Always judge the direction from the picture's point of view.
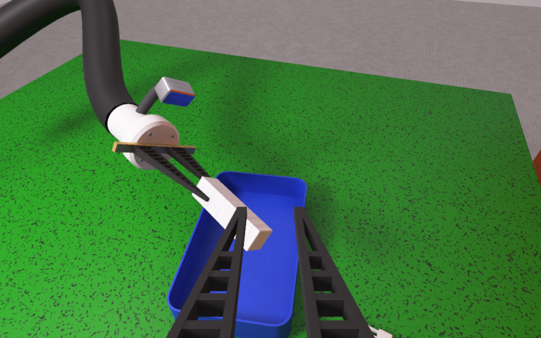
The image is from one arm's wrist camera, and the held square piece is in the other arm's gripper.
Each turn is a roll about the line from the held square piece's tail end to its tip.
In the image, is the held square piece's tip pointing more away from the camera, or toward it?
toward
